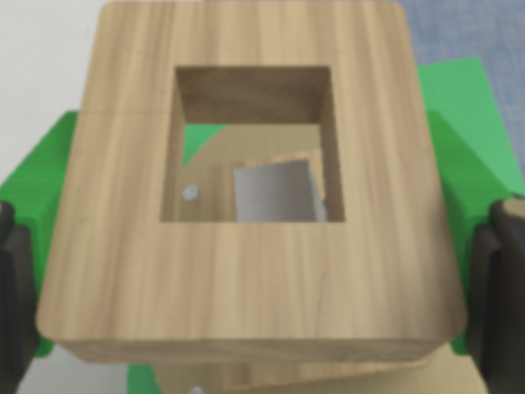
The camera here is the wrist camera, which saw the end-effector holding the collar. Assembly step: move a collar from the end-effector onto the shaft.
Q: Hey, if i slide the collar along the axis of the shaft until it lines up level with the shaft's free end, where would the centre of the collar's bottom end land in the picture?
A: (259, 200)
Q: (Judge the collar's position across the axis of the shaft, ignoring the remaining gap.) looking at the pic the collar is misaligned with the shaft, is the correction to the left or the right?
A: to the right
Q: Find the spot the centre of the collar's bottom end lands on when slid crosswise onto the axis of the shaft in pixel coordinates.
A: (267, 190)
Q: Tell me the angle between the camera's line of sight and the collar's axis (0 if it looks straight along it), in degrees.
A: 21°
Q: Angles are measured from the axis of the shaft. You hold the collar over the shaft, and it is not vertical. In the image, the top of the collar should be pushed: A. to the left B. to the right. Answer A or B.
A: A
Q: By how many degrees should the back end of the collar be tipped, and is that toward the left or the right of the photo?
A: 11°, toward the left.
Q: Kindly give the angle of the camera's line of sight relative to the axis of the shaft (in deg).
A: 18°
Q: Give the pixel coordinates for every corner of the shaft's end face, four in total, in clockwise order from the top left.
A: (233, 169), (307, 158), (319, 236), (239, 248)
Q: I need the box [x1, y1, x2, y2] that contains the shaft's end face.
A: [233, 158, 319, 248]
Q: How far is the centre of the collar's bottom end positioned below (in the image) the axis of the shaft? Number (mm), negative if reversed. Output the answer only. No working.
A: -0.3
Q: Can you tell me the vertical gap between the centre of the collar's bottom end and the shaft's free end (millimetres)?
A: 7.4 mm
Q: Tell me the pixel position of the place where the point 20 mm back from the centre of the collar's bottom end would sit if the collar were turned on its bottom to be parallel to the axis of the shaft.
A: (227, 151)
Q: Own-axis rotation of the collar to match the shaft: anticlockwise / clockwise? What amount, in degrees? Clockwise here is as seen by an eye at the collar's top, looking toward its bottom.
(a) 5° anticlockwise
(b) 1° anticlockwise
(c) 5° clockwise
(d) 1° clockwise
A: a
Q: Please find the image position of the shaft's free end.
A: (274, 201)
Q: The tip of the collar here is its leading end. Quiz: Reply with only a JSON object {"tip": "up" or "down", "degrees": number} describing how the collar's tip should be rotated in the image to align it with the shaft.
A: {"tip": "up", "degrees": 5}
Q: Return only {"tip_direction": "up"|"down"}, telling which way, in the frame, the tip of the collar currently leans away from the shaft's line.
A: {"tip_direction": "down"}
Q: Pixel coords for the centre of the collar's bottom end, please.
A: (252, 189)
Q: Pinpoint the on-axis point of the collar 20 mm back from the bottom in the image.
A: (252, 139)
